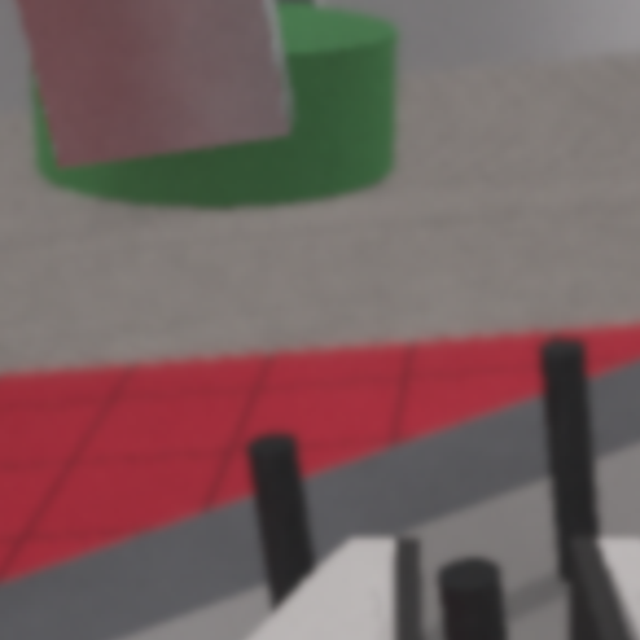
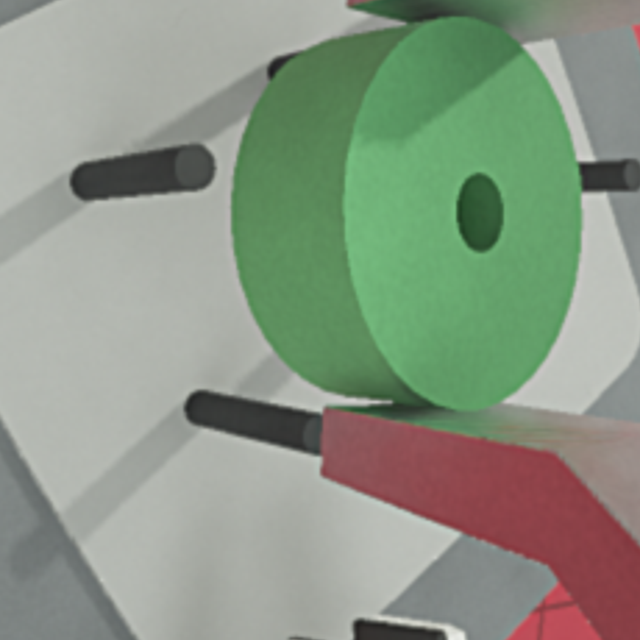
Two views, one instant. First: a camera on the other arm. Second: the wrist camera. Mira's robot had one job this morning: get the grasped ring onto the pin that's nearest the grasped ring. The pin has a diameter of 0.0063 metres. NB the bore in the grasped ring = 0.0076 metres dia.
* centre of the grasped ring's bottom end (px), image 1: (217, 164)
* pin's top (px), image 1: (271, 442)
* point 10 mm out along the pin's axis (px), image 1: (259, 363)
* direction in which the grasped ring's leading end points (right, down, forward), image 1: [-0.02, 0.94, 0.34]
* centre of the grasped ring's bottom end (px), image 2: (367, 216)
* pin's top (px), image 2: (195, 167)
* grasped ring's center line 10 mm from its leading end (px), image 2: (443, 214)
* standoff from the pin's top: 35 mm
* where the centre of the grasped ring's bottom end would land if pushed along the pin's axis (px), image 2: (192, 223)
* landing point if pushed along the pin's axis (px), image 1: (265, 468)
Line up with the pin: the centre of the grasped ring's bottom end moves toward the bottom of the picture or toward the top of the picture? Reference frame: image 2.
up
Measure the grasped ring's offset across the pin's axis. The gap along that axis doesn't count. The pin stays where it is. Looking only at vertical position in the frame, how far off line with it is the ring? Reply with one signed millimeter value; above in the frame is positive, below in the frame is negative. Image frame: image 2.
-7 mm
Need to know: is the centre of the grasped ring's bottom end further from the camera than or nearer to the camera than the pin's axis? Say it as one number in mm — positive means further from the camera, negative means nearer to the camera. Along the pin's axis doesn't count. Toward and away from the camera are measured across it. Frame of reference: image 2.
-1
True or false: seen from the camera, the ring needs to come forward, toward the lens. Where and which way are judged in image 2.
False
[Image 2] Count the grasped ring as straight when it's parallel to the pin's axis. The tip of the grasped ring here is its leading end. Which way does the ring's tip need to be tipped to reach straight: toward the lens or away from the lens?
Away from the lens, by 7.8°.
